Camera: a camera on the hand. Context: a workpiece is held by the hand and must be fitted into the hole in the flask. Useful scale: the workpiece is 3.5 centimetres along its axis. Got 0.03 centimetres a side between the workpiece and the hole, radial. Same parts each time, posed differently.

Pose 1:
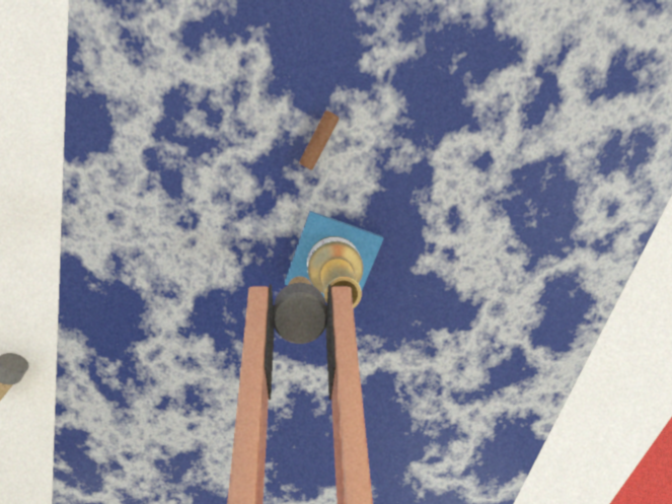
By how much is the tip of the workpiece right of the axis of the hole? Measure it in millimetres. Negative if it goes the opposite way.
-18.7
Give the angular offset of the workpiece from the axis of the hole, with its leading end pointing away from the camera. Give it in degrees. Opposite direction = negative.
0
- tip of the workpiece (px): (299, 288)
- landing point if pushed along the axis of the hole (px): (299, 272)

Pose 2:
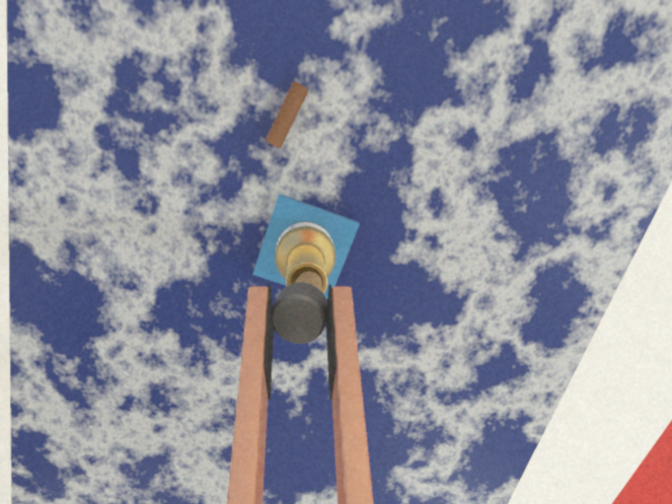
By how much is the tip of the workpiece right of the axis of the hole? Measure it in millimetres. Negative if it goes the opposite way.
+1.2
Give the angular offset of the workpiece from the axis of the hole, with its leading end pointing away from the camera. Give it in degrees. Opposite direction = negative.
-4
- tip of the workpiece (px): (309, 283)
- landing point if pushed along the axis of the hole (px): (309, 279)

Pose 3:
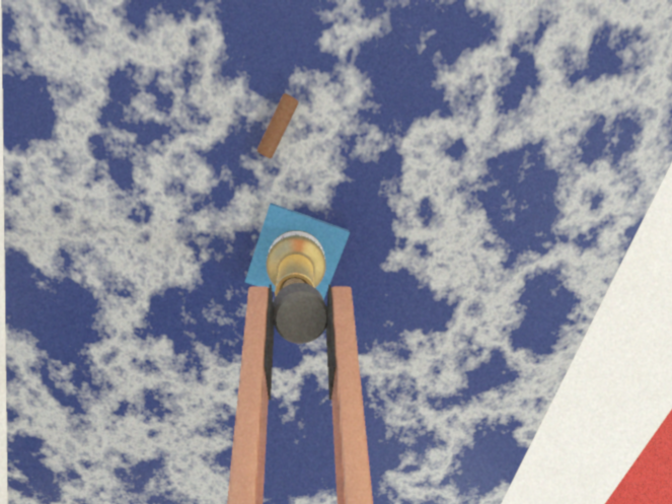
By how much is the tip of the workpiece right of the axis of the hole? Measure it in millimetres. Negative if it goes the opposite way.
-0.3
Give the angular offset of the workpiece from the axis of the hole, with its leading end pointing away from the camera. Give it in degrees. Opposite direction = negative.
+2
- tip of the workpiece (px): (294, 290)
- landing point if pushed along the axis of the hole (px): (294, 284)

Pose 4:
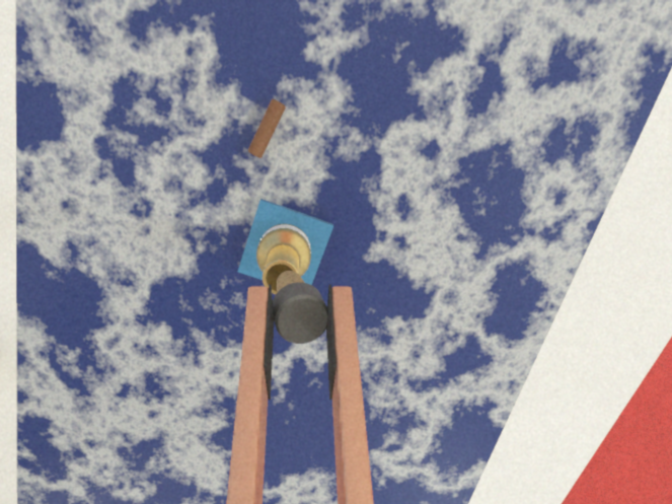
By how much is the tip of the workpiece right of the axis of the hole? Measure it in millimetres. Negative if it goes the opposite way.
+4.1
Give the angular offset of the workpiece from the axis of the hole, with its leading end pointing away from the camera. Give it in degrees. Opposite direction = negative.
-5
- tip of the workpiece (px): (289, 282)
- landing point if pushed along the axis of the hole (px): (290, 263)

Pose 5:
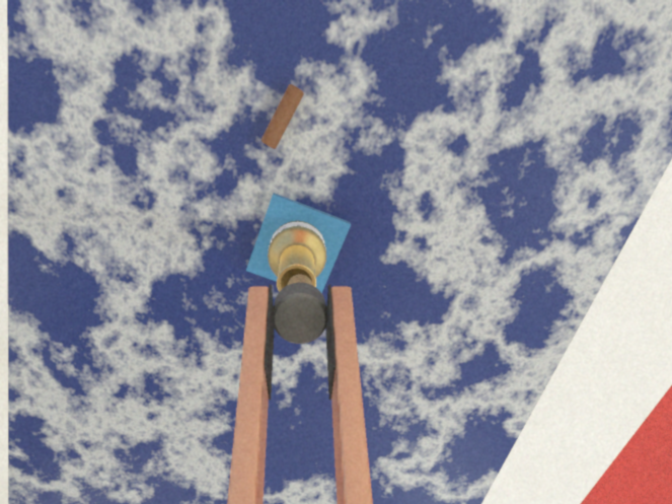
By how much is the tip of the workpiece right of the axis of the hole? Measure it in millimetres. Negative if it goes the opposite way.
+1.6
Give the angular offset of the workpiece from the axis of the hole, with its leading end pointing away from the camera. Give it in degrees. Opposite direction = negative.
0
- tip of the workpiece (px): (300, 286)
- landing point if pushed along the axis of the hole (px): (300, 276)

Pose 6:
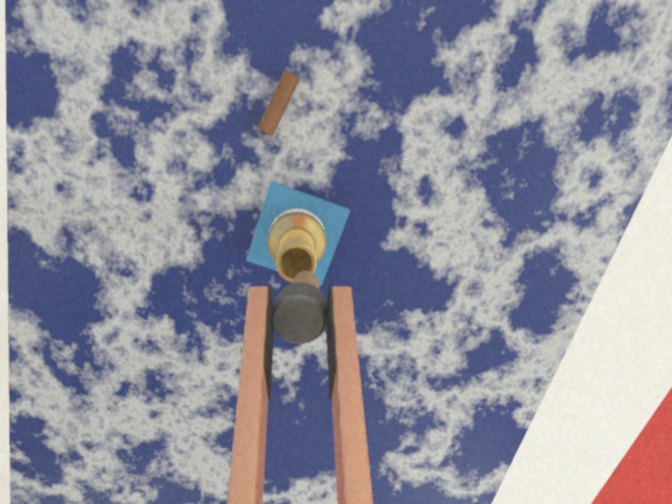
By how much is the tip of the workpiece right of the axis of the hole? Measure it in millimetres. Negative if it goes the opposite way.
+4.3
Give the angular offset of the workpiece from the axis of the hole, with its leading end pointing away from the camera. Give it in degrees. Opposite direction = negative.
-5
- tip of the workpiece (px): (306, 282)
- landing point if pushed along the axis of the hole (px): (305, 273)

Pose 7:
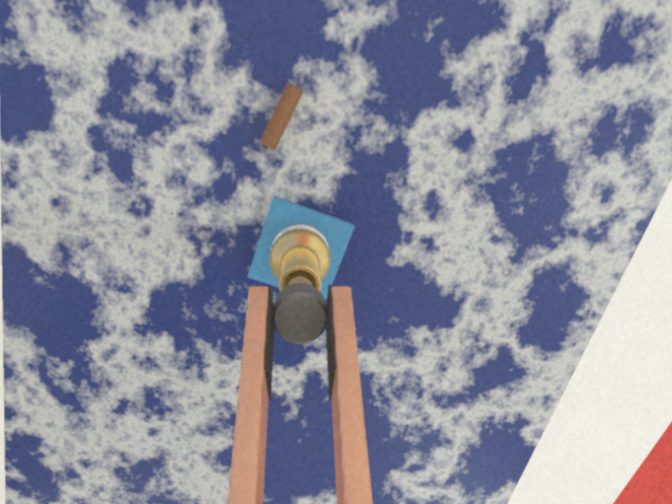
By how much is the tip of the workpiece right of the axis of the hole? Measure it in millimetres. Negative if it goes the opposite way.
0.0
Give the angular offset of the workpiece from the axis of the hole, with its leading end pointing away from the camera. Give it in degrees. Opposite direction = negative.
0
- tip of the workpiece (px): (300, 288)
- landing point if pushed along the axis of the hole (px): (300, 286)
